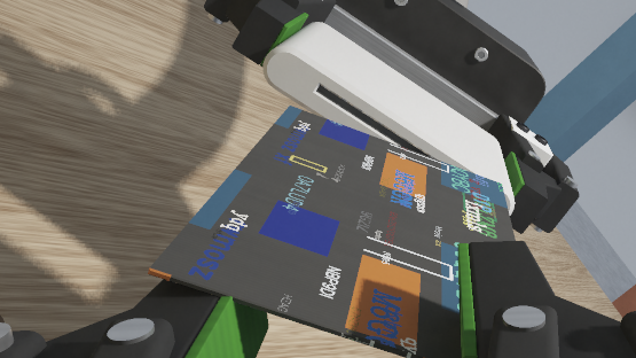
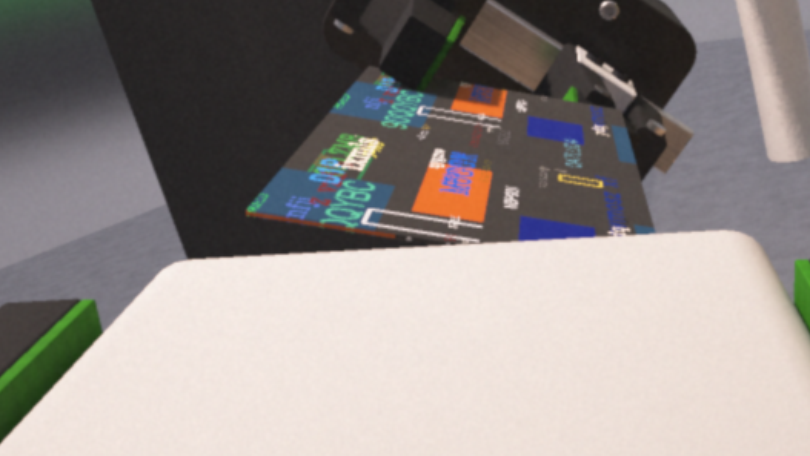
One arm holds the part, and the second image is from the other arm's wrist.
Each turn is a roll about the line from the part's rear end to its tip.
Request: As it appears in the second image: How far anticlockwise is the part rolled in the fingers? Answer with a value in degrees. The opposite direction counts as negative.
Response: 23

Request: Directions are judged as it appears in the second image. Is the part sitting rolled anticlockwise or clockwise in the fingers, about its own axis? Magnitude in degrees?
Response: 23° anticlockwise
